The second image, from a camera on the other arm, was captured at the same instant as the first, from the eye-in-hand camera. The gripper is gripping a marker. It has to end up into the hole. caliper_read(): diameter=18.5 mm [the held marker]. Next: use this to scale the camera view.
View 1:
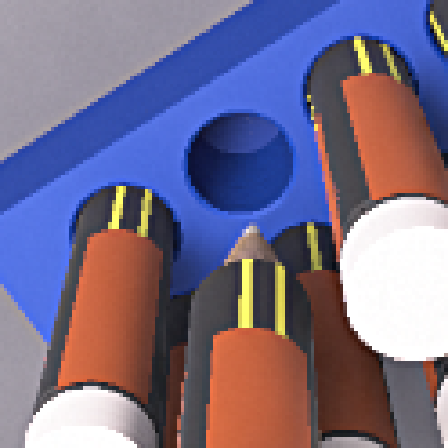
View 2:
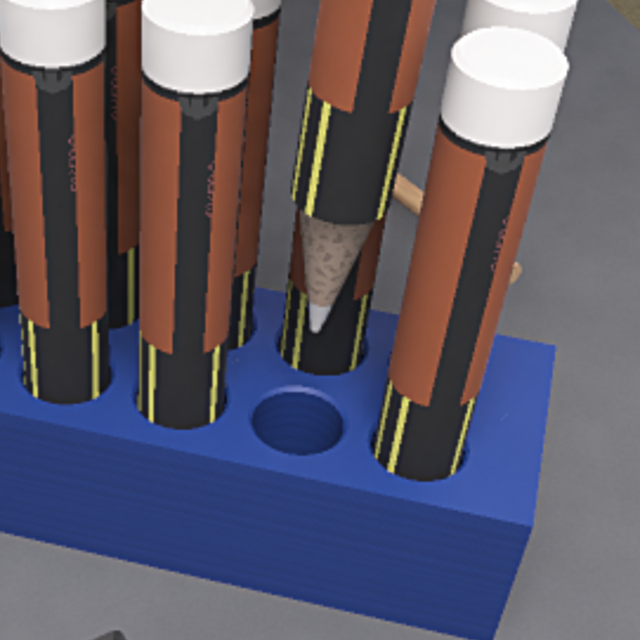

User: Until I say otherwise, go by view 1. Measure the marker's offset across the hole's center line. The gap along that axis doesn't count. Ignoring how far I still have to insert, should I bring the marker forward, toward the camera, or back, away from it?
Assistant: I should bring it forward.
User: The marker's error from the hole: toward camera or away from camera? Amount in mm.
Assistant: Away from camera, 3.9 mm.
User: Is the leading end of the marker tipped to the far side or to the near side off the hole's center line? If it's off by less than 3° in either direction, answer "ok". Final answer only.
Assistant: ok
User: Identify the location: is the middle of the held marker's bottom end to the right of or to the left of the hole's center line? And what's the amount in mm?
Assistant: 1.7 mm right
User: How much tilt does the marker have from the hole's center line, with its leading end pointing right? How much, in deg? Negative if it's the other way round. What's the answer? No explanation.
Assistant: 2
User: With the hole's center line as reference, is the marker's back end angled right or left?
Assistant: Left
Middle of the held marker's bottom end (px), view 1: [252, 229]
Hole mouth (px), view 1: [240, 165]
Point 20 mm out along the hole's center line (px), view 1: [241, 205]
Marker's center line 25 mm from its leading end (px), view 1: [251, 294]
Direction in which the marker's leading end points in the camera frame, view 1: [0.03, -0.40, 0.92]
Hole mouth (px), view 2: [298, 419]
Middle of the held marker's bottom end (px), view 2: [315, 328]
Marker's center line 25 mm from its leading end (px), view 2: [335, 224]
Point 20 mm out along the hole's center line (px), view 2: [308, 346]
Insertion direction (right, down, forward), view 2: [-0.04, 0.65, 0.76]
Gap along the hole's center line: 21.4 mm
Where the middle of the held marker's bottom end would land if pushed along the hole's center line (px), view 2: [304, 407]
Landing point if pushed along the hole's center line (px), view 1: [250, 185]
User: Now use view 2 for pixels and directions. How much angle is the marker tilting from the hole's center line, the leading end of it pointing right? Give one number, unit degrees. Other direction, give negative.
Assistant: -2
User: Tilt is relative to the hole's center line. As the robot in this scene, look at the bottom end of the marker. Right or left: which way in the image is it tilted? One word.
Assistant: left
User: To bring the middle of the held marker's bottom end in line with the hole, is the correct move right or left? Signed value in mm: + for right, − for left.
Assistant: -0.9
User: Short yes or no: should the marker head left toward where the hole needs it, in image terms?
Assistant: Yes
